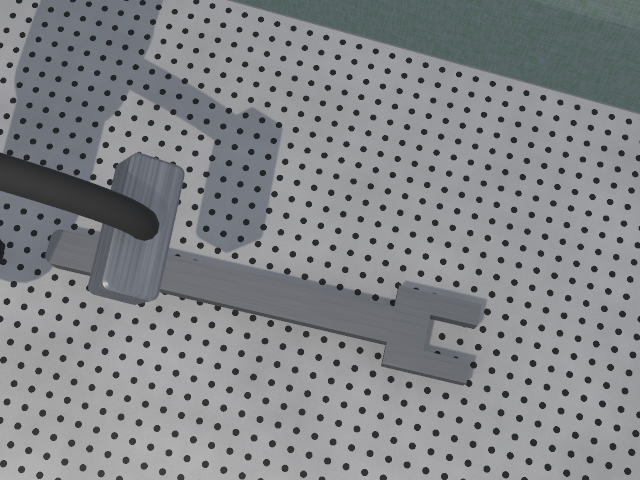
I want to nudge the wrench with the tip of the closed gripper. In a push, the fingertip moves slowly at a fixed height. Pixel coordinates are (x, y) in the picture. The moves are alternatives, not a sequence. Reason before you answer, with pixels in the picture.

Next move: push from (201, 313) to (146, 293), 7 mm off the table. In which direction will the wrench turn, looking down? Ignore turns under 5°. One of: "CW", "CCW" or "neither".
Center of mass: (278, 300)
Looking along the push, its line passes 22 mm left of the center of mass.
The fingertip meets that side 83° from head-on, so it slides along it, and the force ends up near the center of mass.
Answer: neither

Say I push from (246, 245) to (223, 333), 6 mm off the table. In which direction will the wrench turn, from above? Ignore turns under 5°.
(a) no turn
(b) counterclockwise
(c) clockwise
Center of mass: (278, 300)
Looking along the push, its line passes 25 mm right of the center of mass.
Pushing on the right turns it counterclockwise.
Answer: b

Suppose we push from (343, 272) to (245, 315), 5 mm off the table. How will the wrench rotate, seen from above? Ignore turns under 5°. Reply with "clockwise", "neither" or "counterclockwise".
Center of mass: (278, 300)
The line of the push goes through the center of mass.
That leaves almost no lever to turn it.
Answer: neither
